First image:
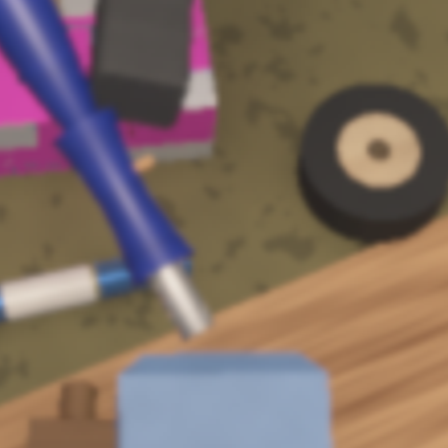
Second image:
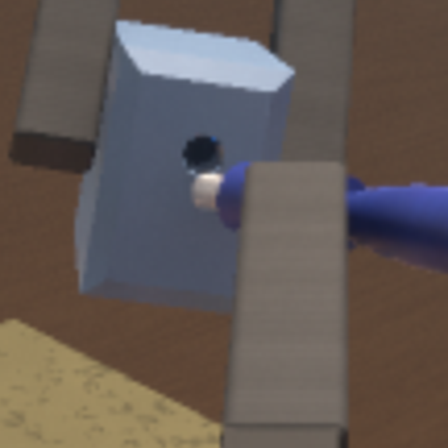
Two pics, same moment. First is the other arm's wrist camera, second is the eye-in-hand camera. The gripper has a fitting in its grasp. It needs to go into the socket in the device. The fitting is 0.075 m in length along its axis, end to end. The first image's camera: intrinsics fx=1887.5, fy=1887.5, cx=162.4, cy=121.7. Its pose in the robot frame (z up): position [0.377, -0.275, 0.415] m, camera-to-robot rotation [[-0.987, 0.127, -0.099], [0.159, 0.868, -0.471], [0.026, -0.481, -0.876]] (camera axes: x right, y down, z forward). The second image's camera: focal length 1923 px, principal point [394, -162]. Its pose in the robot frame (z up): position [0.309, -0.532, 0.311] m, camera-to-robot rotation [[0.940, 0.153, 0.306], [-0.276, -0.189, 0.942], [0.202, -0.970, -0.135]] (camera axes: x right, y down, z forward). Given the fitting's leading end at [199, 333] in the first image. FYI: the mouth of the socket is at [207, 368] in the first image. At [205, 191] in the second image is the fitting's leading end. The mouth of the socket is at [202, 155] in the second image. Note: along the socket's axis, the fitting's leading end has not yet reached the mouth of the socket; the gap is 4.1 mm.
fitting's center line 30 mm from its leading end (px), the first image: [51, 70]
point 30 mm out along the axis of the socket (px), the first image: [200, 72]
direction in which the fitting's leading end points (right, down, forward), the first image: [0.49, 0.86, -0.14]
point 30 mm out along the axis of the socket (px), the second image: [229, 201]
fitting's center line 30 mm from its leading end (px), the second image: [388, 221]
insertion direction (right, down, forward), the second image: [-0.18, 0.02, 0.98]
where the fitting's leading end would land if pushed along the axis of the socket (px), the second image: [202, 185]
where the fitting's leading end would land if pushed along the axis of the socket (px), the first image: [200, 374]
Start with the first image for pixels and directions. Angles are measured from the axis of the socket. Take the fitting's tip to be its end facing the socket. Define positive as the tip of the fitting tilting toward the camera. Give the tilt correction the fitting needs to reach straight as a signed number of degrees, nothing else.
9
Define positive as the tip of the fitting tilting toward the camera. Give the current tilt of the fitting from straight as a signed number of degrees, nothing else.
-9
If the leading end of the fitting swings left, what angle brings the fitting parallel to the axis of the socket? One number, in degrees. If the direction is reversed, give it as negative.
28
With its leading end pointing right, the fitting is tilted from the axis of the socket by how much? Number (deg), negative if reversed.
28
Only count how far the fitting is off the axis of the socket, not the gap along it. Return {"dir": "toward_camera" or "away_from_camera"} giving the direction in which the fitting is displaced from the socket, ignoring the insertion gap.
{"dir": "away_from_camera"}
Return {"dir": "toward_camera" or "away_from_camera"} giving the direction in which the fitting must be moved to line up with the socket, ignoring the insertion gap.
{"dir": "toward_camera"}
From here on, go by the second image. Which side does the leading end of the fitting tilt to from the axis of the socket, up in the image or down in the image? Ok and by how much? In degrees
down, 2°
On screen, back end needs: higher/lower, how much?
Lower, 2°
